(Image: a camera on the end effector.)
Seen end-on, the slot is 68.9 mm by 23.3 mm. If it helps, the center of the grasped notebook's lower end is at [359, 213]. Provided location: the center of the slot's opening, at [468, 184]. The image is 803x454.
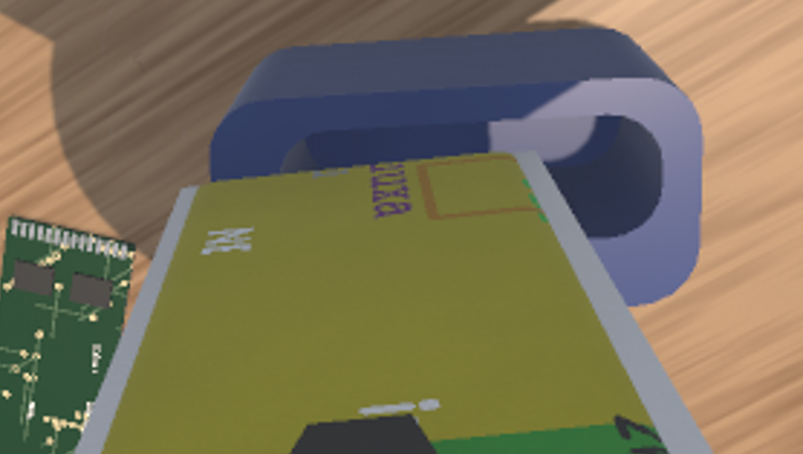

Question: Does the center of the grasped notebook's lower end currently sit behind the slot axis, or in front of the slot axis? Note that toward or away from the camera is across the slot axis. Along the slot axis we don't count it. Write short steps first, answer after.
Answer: Tip at [359, 213], slot at [468, 184]
Gap along the axis ≈ 3.8 mm
Pushed straight in, it lands at [360, 206]
Its miss has a component of 22.8 px away from the viewer
Scale that way ≈ 5.18 px/mm
Offset = 22.8 / 5.18 = 4.4 mm
Answer: Behind
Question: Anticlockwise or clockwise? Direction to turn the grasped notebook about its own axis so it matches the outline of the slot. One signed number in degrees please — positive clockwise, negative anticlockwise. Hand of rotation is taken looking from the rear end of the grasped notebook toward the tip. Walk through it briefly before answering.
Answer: Across its tip, its midline runs from [186, 231] to [535, 195]
Matched to the slot, that would run from [185, 226] to [535, 200]
So it's rolled about 2° anticlockwise
Answer: 2
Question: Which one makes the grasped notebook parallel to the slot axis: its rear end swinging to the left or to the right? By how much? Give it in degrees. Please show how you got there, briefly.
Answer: Tip at [359, 213]
50 mm back along its center line: [367, 340]
If it were straight, that would be at [341, 339]
The difference has a component of 26.1 px to the right
At about 7.27 px/mm, that's 26.1 / 7.27 = 3.6 mm
Its rear end leans asin(3.6 / 50) = 4° that way, so its tip points to the left
Answer: 4° left
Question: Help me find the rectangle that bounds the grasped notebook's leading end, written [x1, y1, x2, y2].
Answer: [185, 155, 535, 269]
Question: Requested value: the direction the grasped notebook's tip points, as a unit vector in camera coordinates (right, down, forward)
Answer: [0.00, -0.32, 0.95]
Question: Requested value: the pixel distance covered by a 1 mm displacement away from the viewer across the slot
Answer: 5.2
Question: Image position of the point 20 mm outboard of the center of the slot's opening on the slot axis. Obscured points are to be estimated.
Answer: [473, 224]
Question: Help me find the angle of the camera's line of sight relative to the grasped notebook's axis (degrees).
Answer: 20
